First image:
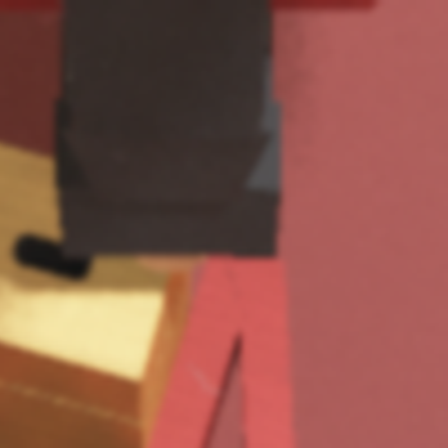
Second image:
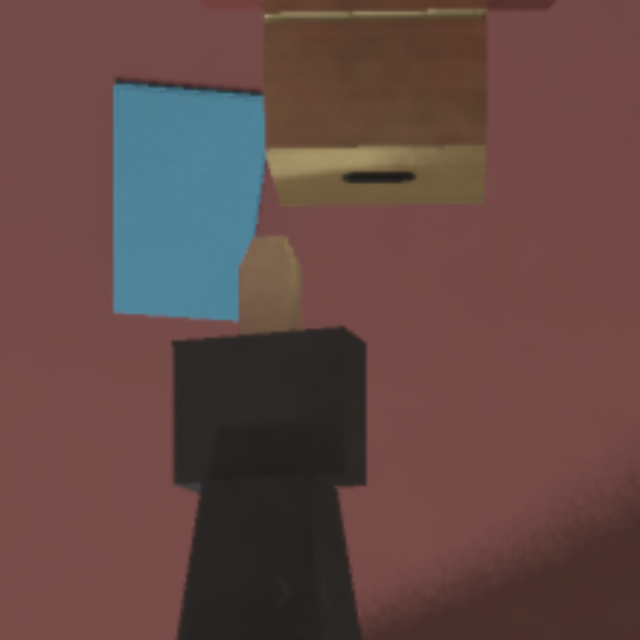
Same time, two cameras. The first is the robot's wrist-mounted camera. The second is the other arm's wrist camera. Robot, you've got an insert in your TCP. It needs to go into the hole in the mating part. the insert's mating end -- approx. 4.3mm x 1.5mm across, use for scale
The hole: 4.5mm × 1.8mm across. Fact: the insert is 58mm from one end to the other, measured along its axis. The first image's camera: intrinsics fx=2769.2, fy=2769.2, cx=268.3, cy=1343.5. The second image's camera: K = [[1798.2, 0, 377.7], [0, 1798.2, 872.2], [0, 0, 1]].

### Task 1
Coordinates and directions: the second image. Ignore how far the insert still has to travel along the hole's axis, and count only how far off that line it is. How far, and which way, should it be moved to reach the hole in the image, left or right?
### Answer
7 mm right
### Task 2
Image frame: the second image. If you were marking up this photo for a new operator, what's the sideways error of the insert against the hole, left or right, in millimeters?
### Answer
Left, 7 mm
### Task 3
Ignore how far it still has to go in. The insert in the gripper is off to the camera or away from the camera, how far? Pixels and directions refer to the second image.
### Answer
Away from the camera, 1 mm.
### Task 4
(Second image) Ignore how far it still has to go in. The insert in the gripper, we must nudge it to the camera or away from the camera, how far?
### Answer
To the camera, 1 mm.
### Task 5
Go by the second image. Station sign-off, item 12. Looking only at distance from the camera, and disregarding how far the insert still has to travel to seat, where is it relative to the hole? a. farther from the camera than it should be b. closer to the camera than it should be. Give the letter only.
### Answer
a
